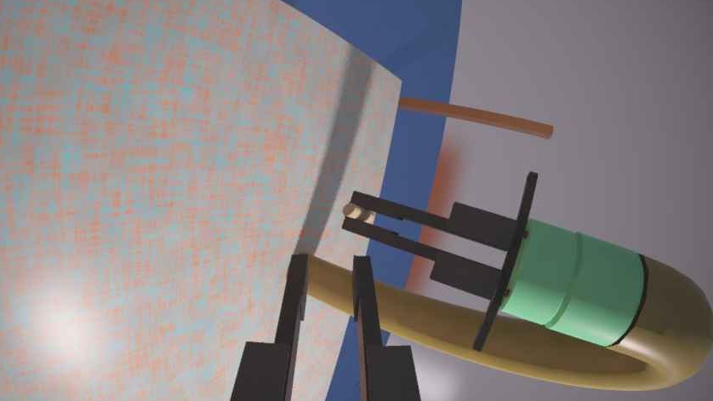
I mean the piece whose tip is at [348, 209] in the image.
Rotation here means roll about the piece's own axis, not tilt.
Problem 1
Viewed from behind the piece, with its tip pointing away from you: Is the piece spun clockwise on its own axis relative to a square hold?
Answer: no

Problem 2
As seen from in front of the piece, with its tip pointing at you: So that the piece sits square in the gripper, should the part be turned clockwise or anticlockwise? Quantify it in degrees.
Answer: 28 degrees anticlockwise
